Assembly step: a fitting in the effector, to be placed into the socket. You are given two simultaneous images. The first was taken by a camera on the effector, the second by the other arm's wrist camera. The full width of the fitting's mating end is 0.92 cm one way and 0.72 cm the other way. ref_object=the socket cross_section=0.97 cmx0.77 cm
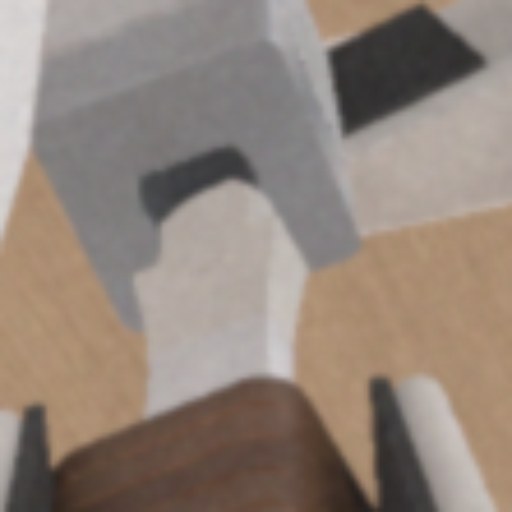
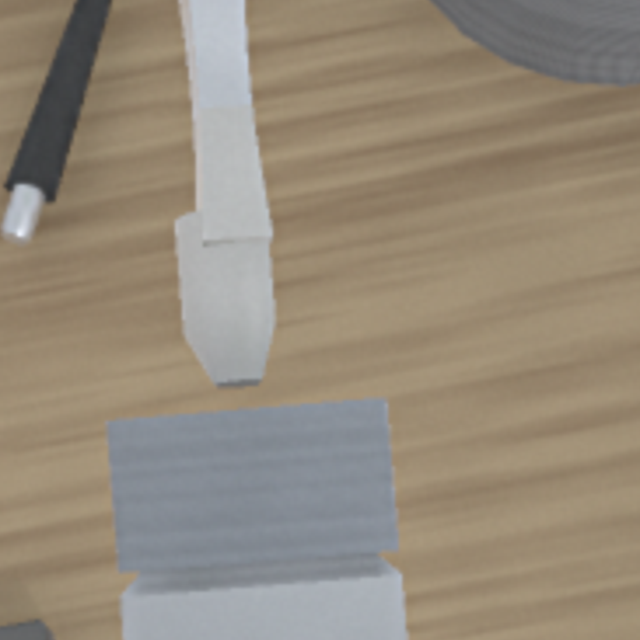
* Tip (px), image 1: [219, 201]
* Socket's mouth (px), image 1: [198, 192]
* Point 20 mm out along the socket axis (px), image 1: [203, 325]
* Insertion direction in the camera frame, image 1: [-0.01, -0.47, 0.88]
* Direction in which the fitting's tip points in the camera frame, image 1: [0.01, -0.48, 0.88]
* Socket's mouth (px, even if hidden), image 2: [246, 419]
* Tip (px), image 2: [243, 383]
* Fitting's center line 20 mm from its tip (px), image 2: [224, 145]
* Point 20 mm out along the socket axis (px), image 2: [227, 183]
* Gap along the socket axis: 2.9 mm
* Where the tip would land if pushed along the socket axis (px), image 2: [246, 417]
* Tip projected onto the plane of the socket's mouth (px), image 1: [218, 184]
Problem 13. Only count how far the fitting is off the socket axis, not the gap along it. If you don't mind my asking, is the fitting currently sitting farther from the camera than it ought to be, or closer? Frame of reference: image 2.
closer
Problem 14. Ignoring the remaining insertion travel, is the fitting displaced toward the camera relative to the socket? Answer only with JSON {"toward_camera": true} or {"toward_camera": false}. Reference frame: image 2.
{"toward_camera": true}
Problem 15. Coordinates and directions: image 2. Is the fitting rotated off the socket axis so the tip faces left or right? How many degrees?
0.0 degrees
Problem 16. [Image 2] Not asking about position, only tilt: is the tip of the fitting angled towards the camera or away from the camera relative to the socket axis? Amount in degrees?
1.6 degrees towards
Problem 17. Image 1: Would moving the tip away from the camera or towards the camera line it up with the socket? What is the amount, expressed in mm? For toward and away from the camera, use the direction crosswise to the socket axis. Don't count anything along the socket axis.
0.6 mm away
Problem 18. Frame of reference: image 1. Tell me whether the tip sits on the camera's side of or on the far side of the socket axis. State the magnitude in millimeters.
0.6 mm to the camera's side
